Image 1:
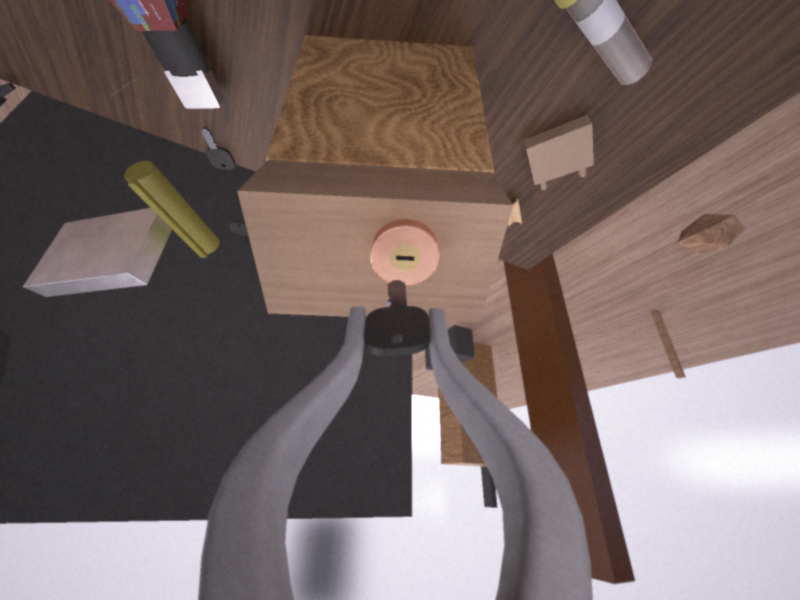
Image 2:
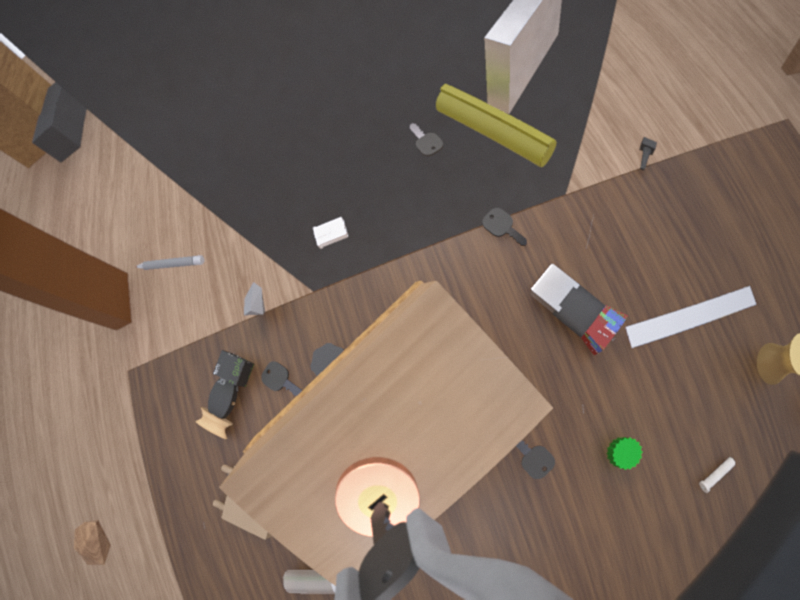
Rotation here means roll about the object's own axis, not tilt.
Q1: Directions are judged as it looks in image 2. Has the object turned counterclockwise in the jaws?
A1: yes
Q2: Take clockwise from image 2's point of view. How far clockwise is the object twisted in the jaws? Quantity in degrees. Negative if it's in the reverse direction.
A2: -5.3
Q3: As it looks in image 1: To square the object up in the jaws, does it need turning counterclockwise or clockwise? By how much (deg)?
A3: clockwise, 5.3°
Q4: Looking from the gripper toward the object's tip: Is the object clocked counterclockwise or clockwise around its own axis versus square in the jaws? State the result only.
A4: counterclockwise
